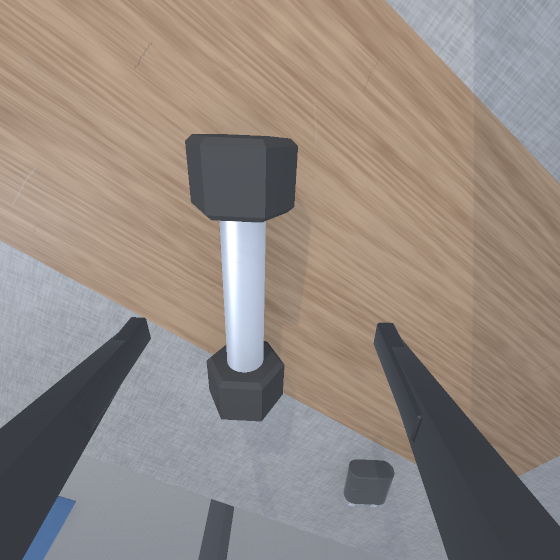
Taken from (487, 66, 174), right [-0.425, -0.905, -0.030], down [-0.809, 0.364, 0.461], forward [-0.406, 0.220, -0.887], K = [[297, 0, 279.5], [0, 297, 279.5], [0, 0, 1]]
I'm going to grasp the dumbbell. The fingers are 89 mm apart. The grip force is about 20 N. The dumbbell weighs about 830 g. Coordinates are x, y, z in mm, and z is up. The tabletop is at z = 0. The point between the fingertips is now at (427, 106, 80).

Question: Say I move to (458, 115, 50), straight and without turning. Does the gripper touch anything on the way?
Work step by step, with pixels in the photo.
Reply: Path of the gripper's tip: (261, 330) to (217, 245)
Height above the table: 80 mm to 50 mm
Nothing is in the way.
Answer: No
